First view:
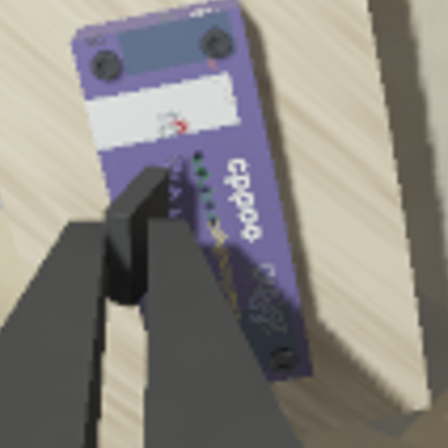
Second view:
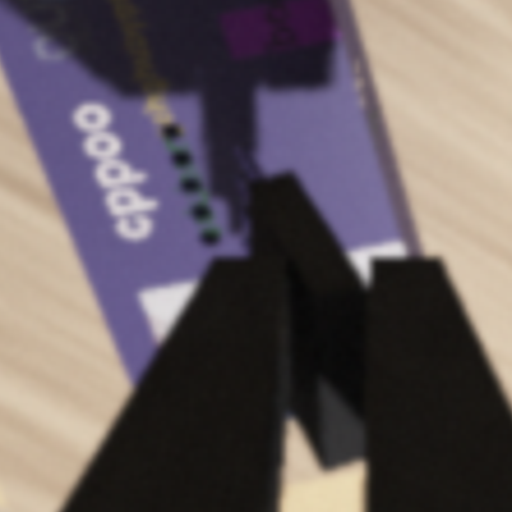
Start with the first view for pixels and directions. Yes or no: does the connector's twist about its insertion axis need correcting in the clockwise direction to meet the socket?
No
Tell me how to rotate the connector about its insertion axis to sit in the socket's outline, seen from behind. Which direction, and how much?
Counterclockwise, 12.7 degrees
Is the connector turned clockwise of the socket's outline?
Yes.
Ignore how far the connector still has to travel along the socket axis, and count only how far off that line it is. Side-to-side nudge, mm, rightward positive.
5.3 mm
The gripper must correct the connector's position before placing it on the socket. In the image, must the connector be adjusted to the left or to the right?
To the right
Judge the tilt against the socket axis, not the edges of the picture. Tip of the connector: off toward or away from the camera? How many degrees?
Toward, 8.1°
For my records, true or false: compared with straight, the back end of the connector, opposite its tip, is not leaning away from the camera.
False
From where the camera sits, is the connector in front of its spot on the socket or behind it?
in front
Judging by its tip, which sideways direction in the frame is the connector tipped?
Right
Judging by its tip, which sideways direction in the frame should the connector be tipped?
Left
